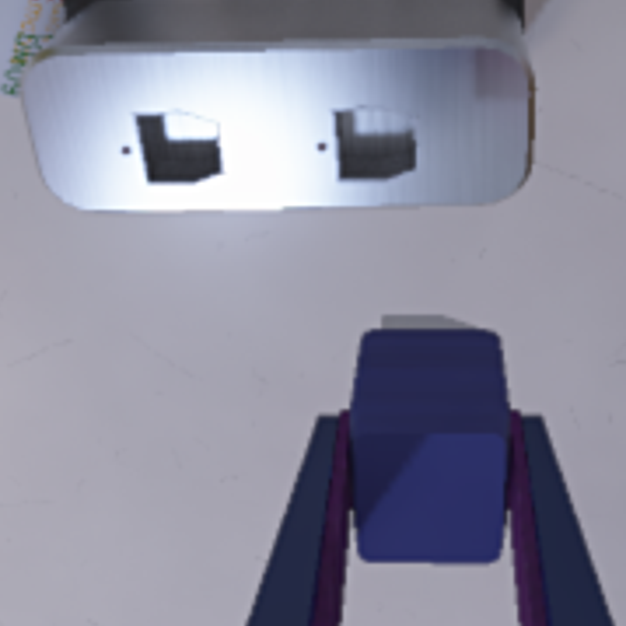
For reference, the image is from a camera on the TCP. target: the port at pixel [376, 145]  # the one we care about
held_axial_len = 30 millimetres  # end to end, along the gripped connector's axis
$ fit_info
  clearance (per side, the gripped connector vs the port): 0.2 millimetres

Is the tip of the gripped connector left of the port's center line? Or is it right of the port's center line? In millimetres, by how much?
Right, 11 mm
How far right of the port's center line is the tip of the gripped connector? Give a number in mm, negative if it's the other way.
+11
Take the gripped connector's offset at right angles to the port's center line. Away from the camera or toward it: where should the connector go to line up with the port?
Toward it
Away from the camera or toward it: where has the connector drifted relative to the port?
Away from it
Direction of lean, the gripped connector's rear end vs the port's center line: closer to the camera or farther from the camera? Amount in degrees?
Closer, 9.0°
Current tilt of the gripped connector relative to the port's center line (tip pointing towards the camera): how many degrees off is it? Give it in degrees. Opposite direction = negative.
-9.0
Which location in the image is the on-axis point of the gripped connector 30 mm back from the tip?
(429, 497)
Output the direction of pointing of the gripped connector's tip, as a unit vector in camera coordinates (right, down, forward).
[0.01, -0.31, 0.95]
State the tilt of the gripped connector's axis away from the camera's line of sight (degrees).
31.1°
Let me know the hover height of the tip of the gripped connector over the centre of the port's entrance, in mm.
44 mm
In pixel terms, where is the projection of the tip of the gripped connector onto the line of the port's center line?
(359, 291)
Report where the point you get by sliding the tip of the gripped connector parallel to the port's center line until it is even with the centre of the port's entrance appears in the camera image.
(430, 199)
